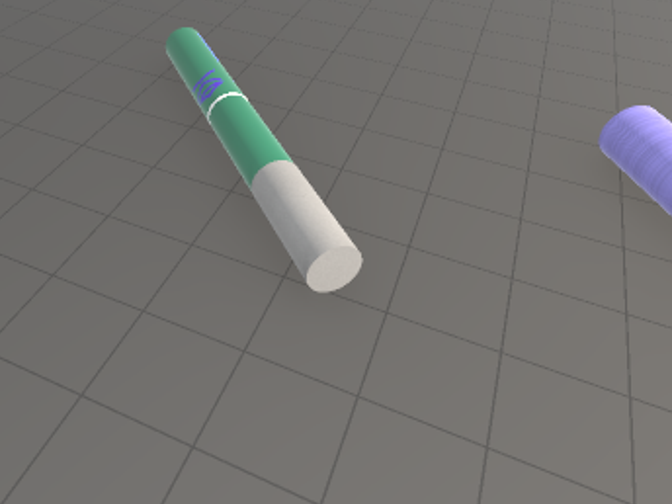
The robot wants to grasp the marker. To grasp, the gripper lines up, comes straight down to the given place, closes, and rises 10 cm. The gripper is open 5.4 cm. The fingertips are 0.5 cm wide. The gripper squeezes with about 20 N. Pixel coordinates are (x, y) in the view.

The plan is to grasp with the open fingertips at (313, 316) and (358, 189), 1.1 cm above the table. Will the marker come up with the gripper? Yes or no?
No
